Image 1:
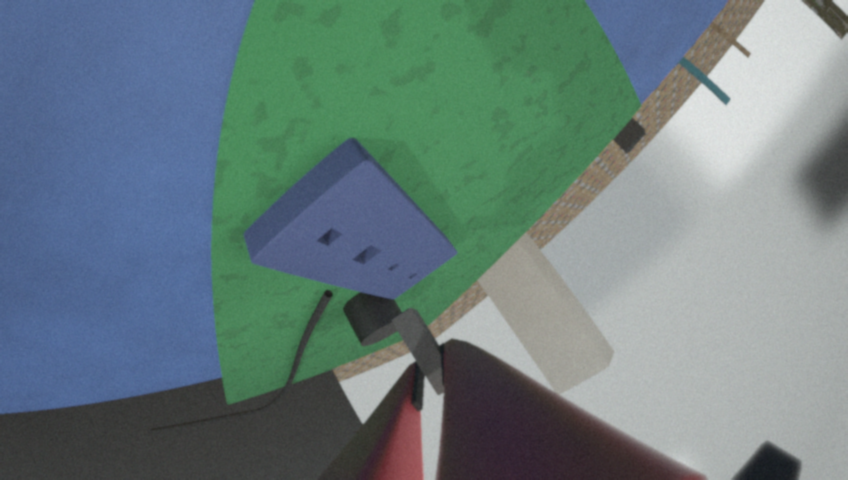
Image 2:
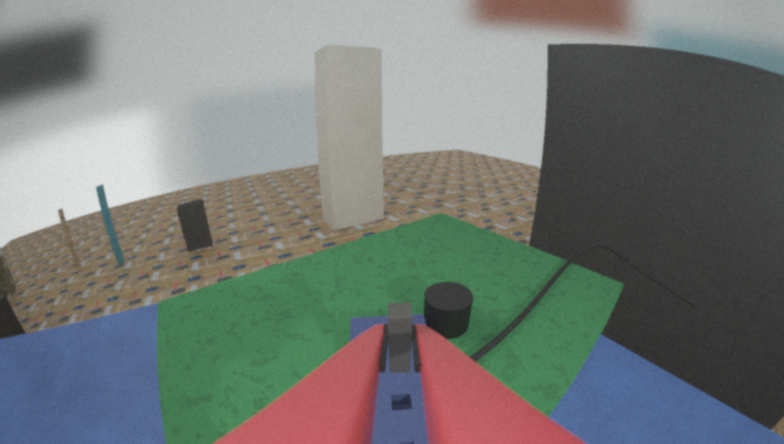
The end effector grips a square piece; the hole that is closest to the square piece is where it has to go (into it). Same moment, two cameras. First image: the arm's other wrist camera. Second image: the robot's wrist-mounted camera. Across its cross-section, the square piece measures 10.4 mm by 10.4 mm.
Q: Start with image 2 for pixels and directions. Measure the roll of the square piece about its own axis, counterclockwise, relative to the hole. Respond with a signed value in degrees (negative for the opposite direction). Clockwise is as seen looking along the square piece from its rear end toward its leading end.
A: -5

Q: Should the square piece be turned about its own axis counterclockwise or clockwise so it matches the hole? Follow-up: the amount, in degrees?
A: counterclockwise, 5°
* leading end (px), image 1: (404, 314)
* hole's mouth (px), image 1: (367, 255)
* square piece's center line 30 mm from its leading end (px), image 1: (440, 371)
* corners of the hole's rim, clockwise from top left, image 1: (351, 259), (370, 244), (381, 250), (363, 264)
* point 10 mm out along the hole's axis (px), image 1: (376, 271)
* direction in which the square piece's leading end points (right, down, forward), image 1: [-0.53, -0.76, 0.38]
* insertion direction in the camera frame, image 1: [-0.53, -0.76, 0.38]
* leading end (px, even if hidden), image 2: (399, 365)
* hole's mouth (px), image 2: (401, 401)
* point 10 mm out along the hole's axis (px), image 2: (401, 392)
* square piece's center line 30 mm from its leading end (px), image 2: (399, 323)
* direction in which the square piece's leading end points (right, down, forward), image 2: [0.00, 0.93, 0.38]
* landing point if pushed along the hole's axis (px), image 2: (399, 400)
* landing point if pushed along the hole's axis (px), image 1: (369, 254)
